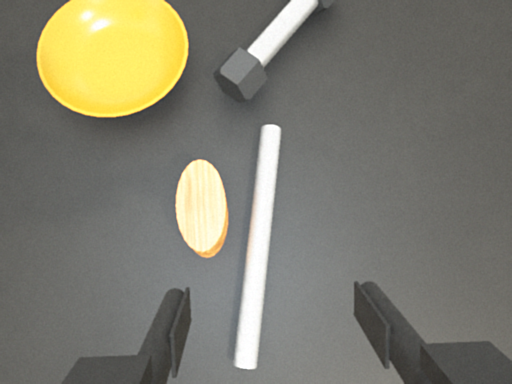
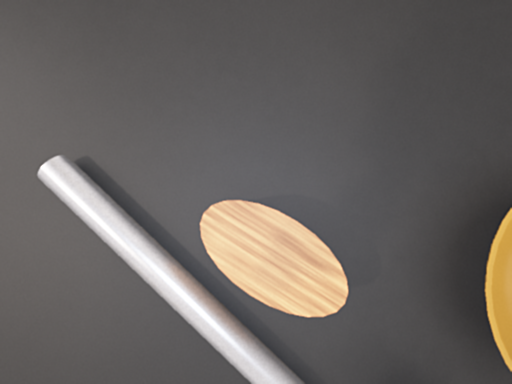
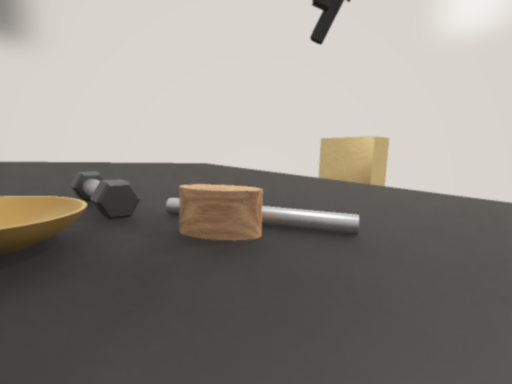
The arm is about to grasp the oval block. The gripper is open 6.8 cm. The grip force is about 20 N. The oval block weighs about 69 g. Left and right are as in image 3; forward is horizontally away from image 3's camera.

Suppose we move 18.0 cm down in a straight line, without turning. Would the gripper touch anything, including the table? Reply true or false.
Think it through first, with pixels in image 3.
Path of the gripper's tip: [317, 26] to [307, 205]
Height above the table: 20.3 cm to 2.4 cm
Nothing is in the way.
Answer: false
